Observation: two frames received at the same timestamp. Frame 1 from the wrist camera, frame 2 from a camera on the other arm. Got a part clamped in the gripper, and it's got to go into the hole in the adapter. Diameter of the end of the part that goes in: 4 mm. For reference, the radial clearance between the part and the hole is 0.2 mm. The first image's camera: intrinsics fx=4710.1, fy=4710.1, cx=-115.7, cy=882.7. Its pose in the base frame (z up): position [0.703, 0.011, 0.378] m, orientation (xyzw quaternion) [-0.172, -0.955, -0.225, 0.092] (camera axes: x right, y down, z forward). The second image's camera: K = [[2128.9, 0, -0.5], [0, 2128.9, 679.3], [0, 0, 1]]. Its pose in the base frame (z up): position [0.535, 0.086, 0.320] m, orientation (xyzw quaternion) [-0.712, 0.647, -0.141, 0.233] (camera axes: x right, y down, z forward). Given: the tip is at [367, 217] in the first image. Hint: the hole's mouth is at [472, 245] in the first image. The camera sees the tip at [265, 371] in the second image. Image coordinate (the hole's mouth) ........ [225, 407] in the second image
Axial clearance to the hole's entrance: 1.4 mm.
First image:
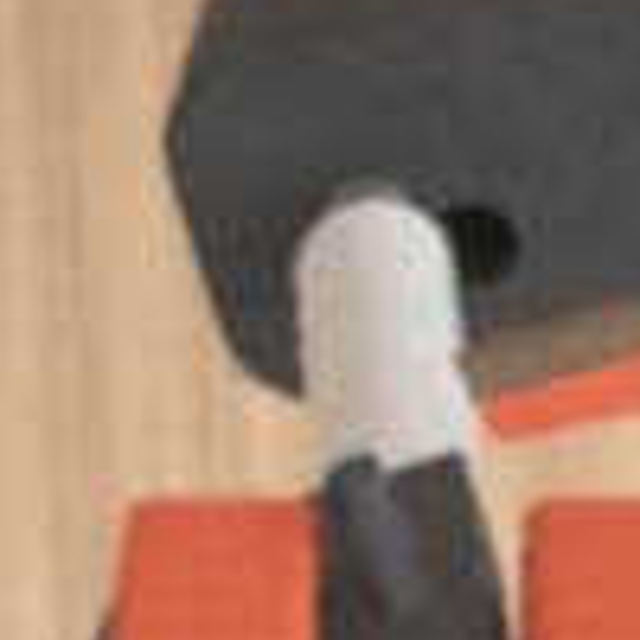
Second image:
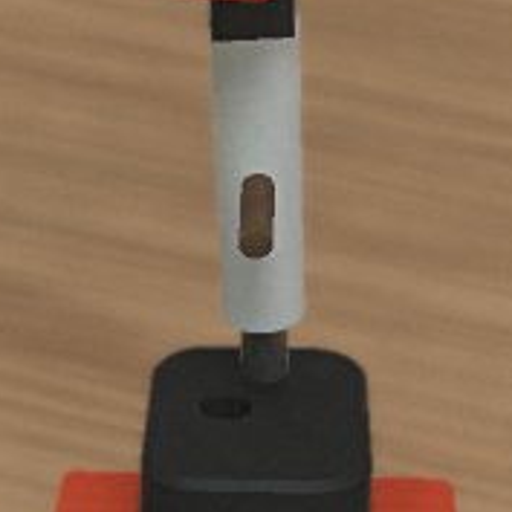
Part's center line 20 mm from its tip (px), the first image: [389, 413]
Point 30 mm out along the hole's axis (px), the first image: [421, 540]
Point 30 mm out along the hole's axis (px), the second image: [234, 47]
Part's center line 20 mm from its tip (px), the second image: [257, 153]
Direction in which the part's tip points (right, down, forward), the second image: [0.11, 0.76, 0.64]
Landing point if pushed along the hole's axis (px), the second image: [264, 387]
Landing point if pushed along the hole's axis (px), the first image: [369, 204]
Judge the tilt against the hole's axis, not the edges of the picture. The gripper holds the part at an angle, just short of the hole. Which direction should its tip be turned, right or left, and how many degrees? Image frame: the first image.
Right, 7.8 degrees
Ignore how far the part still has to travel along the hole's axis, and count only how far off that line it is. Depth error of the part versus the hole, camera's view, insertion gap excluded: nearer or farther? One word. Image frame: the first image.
nearer
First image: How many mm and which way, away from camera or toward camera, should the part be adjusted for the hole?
1 mm away from the camera.
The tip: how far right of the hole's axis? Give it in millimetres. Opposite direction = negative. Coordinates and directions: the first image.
-5
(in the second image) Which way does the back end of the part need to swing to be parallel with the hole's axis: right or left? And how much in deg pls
3.4° right
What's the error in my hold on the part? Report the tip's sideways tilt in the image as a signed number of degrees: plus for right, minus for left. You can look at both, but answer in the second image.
3.4°
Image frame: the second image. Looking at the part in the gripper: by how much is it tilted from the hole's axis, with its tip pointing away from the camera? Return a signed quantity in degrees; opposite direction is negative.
7.1
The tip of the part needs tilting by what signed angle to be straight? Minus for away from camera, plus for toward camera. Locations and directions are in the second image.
+7.1°
